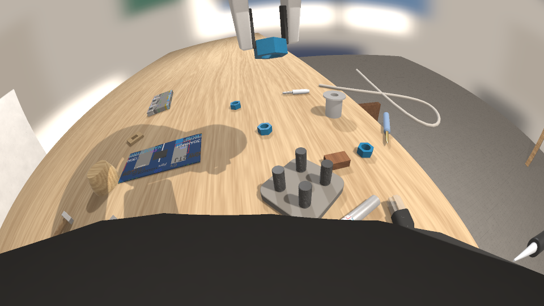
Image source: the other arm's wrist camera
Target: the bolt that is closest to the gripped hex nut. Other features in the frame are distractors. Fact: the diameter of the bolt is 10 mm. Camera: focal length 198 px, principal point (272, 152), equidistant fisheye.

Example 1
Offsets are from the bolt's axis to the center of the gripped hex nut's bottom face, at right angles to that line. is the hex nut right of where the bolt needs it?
yes
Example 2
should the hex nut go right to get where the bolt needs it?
no
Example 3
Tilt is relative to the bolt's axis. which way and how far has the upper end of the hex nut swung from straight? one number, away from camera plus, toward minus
+21°
